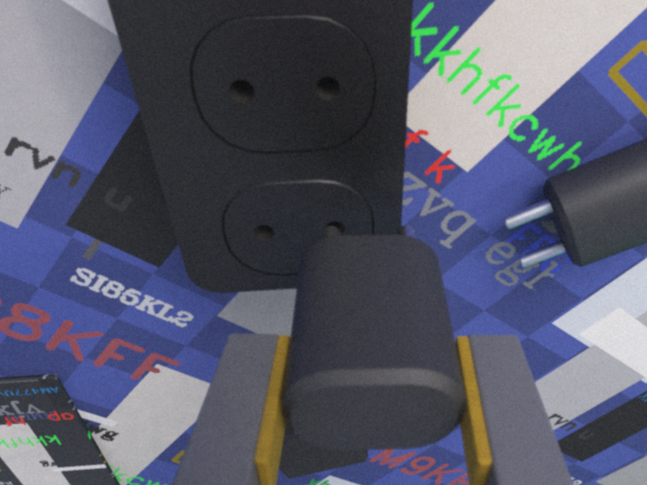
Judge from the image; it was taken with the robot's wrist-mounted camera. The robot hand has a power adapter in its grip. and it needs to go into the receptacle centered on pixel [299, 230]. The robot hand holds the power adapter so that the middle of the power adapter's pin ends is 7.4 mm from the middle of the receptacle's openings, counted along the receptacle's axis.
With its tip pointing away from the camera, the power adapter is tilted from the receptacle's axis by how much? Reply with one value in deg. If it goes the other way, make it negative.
4
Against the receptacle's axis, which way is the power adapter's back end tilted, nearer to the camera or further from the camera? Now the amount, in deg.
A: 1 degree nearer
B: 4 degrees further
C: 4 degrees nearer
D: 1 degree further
C
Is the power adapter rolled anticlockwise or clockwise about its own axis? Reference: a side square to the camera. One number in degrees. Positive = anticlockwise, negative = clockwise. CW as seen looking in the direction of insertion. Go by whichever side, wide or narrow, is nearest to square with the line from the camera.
-1
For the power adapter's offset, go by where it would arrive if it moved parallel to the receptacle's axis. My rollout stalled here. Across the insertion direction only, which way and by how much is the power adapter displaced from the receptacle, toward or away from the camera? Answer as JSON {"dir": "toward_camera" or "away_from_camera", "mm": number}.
{"dir": "toward_camera", "mm": 4.6}
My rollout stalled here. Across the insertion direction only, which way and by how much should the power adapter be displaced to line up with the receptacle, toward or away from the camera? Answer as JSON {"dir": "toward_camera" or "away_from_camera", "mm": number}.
{"dir": "away_from_camera", "mm": 4.6}
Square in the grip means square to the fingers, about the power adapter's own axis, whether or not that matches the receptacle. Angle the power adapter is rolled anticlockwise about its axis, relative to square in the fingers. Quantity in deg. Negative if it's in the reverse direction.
0
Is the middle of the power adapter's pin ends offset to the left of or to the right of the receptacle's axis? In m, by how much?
Right, 0.0180 m
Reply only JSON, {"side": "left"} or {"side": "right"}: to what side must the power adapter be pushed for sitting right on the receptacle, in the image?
{"side": "left"}
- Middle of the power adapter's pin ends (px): (368, 231)
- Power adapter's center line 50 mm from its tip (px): (373, 389)
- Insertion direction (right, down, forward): [-0.09, -0.64, 0.76]
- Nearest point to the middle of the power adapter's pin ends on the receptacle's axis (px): (299, 249)
